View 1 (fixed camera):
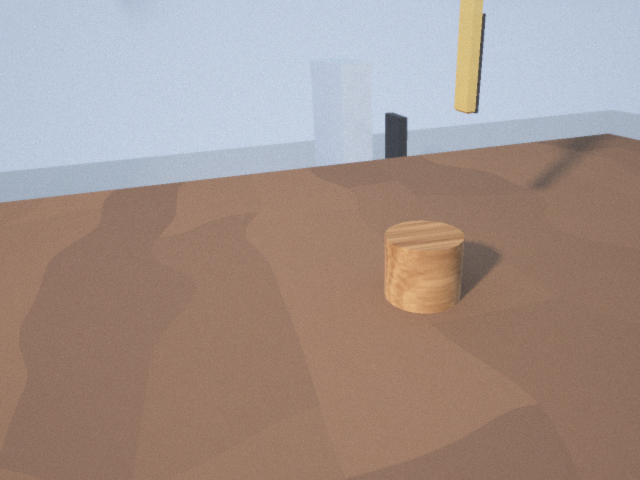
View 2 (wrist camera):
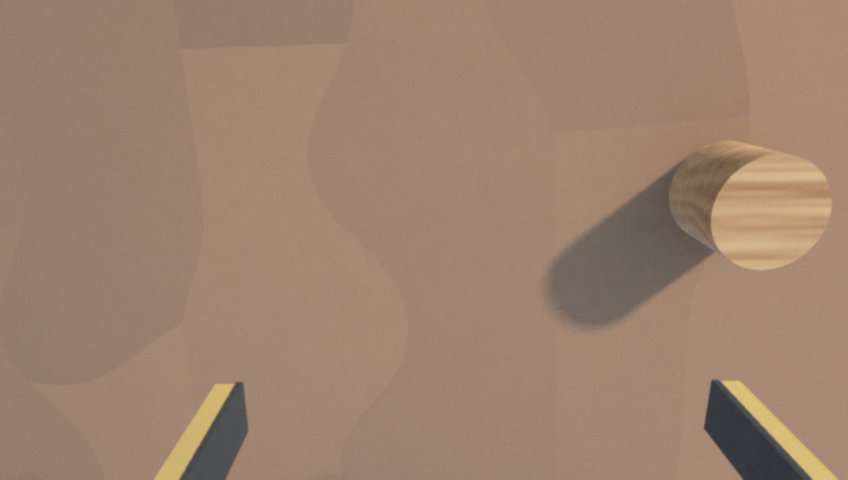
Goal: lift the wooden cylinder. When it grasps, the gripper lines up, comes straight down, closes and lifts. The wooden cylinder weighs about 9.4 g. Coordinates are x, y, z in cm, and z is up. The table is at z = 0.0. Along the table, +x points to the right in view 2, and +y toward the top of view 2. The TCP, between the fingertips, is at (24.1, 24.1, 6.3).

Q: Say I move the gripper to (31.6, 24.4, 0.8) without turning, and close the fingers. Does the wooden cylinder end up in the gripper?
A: No.
